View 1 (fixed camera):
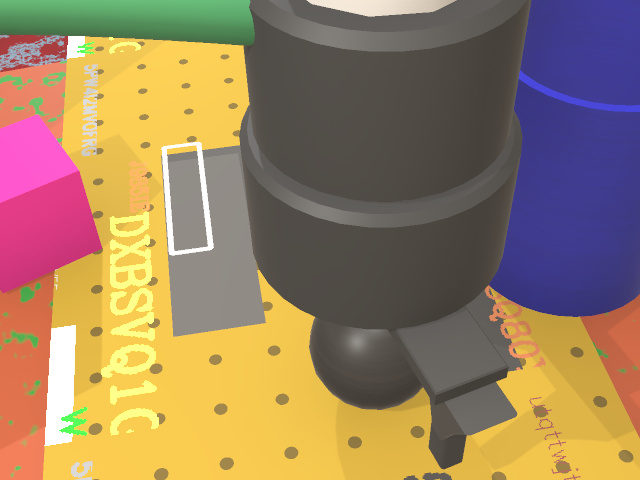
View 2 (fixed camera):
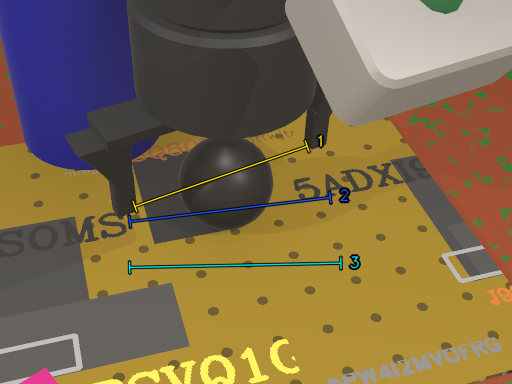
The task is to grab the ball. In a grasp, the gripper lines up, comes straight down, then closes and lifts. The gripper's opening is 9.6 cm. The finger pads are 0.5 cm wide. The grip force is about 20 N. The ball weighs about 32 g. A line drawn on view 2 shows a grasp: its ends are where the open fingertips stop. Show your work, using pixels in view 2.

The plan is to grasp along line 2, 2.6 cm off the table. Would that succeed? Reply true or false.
Open fingertips: (129, 221) and (330, 197)
Way in: clear.
The fingers overlap it by 1.0 cm from their tips.
They only catch its edge, so the first finger pushes it aside.
Answer: false
